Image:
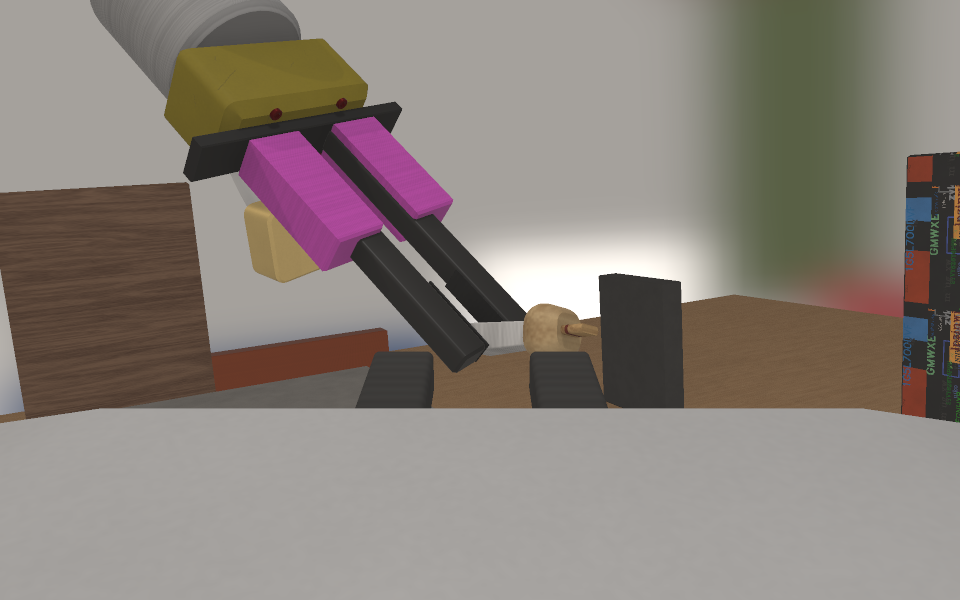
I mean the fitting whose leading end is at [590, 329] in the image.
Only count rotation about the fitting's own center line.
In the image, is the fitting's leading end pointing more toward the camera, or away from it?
Toward
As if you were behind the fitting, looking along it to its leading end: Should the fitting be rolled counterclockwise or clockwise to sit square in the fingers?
Clockwise
